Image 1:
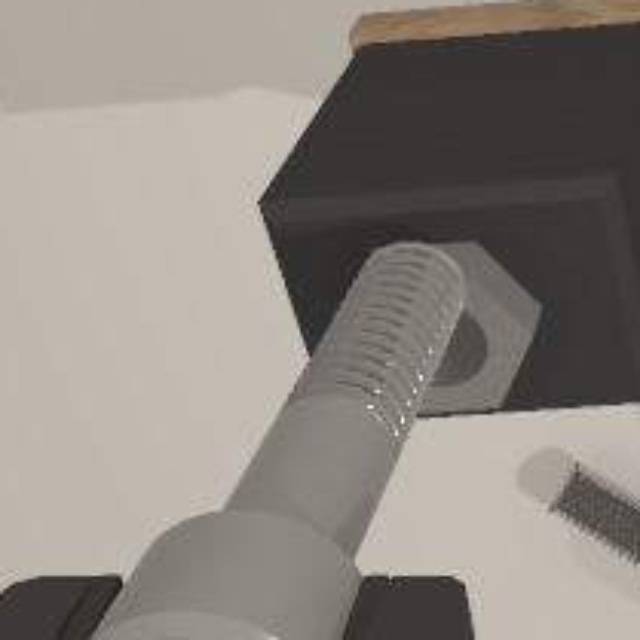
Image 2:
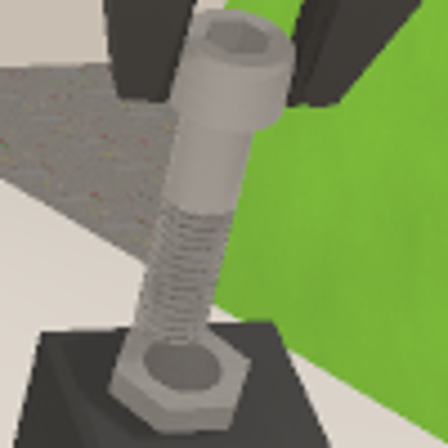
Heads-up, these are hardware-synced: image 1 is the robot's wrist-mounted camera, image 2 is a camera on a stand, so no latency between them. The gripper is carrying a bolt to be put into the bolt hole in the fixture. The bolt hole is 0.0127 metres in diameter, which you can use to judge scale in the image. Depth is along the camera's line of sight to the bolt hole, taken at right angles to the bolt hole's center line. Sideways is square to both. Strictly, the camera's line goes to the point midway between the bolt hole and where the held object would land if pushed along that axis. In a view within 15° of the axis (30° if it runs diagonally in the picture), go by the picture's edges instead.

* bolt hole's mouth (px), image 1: [431, 344]
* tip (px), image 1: [415, 285]
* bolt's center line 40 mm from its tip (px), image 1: [268, 576]
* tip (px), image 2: [169, 324]
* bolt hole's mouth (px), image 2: [182, 365]
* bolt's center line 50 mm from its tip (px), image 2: [233, 57]
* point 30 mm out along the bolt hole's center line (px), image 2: [223, 219]
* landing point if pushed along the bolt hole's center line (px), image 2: [168, 327]
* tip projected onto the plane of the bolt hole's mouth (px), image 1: [417, 281]
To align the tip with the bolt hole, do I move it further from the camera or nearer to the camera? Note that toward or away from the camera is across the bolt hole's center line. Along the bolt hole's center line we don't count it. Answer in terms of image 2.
nearer
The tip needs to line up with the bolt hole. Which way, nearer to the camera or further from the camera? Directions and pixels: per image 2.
nearer
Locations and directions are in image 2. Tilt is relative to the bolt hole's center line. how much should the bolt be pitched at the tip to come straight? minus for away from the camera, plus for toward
-5.0°
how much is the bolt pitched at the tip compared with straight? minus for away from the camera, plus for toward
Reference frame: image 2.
+5.0°
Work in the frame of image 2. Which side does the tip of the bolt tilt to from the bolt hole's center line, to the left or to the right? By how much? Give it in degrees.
right, 1.7 degrees
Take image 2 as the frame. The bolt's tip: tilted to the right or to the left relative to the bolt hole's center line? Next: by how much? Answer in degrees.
right, 1.7 degrees
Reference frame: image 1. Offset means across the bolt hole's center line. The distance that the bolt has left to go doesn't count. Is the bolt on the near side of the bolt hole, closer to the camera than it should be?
Yes
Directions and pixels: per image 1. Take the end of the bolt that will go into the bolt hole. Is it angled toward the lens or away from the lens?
Away from the lens
